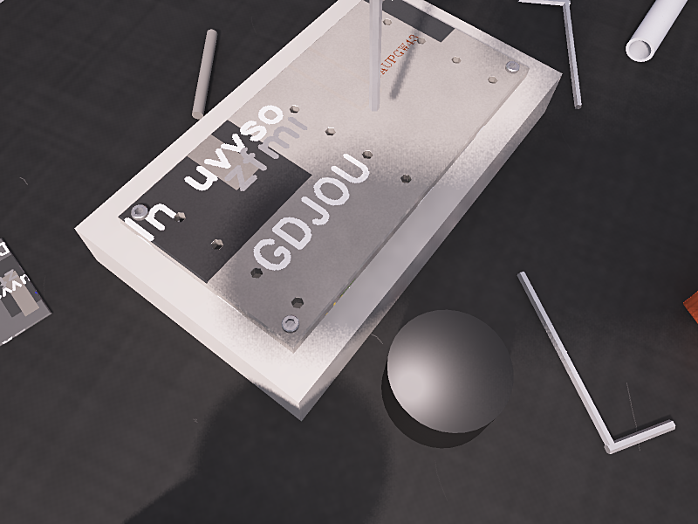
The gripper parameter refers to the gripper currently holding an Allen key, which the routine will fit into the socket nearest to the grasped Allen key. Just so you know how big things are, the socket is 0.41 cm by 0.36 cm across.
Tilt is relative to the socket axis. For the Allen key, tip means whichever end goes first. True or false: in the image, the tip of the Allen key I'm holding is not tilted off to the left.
True

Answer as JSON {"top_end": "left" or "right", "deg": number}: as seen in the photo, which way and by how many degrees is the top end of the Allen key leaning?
{"top_end": "left", "deg": 3}

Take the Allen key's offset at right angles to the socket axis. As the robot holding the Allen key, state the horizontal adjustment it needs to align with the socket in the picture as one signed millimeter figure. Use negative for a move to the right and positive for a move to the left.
+0.8 mm

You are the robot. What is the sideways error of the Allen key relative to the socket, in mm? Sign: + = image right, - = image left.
+0.8 mm

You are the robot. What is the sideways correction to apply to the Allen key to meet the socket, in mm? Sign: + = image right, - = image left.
-0.8 mm

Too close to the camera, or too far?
Too far.

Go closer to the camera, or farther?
Closer.

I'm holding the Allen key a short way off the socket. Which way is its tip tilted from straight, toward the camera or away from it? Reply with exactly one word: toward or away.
away

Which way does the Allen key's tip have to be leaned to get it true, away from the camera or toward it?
Toward
